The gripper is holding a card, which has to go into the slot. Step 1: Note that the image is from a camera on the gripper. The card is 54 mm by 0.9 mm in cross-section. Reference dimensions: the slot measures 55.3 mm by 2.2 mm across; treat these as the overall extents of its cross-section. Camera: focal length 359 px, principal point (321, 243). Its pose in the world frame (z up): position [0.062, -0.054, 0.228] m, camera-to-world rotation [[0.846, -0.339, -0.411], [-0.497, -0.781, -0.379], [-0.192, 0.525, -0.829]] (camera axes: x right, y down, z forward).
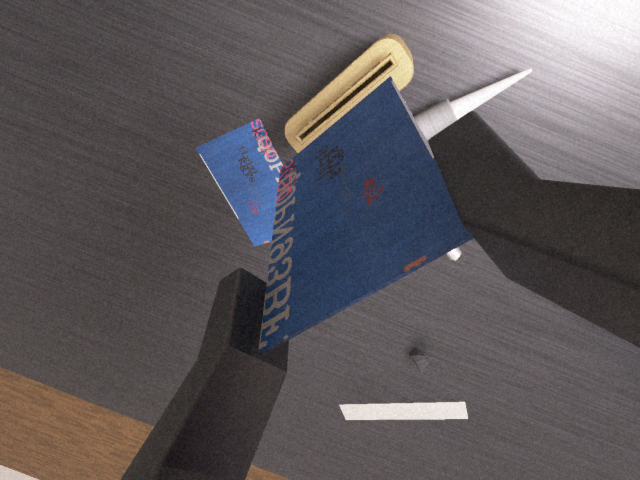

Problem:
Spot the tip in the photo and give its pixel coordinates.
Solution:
(331, 126)
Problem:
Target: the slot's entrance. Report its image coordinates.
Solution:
(342, 103)
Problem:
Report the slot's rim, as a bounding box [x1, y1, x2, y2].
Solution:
[299, 60, 392, 140]
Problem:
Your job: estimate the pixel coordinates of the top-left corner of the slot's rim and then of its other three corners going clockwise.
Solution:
(299, 136), (389, 60), (392, 64), (301, 140)
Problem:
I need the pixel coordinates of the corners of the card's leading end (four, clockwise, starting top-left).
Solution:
(282, 165), (387, 78), (388, 80), (284, 167)
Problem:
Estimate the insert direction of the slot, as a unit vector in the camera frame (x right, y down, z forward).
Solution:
[0.19, -0.53, 0.83]
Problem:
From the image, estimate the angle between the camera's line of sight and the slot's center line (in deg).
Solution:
14
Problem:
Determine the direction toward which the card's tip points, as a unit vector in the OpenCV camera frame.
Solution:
[-0.03, -0.66, 0.75]
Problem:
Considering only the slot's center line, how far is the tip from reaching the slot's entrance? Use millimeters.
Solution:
Hard to tell from nearly end-on: about 34 to 53 mm. A side view would settle it.
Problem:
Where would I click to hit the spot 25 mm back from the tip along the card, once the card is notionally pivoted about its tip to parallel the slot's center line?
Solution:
(318, 146)
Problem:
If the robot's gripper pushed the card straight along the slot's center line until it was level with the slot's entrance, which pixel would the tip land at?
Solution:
(346, 104)
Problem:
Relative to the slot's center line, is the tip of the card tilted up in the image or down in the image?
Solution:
up
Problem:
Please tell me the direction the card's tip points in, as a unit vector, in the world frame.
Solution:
[-0.11, 0.24, -0.96]
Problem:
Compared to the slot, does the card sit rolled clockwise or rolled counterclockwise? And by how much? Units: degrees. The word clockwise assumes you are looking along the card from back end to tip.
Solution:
0 degrees
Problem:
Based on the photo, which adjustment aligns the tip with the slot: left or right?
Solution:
left
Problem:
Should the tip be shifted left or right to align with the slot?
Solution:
left
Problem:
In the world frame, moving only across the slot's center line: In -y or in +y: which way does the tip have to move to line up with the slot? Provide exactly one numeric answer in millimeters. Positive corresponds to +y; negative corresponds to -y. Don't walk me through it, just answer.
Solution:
1.4
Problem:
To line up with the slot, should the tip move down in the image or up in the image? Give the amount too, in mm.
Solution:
0.5 mm up
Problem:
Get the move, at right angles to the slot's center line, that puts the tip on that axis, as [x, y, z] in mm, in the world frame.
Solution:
[-1.4, 1.4, 0.0]
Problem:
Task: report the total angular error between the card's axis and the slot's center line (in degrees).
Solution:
15
